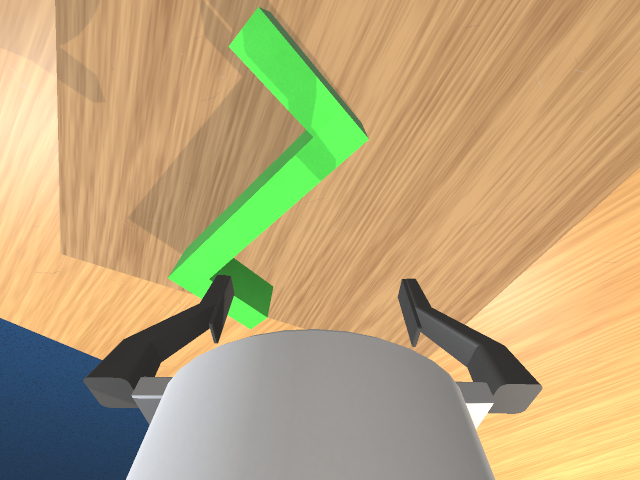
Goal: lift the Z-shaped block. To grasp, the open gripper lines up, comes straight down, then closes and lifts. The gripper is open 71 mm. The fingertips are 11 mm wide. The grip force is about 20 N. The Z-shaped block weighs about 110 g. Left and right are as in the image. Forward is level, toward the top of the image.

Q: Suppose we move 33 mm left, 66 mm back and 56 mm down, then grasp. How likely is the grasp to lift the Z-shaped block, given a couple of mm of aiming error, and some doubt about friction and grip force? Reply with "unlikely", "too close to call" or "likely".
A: too close to call
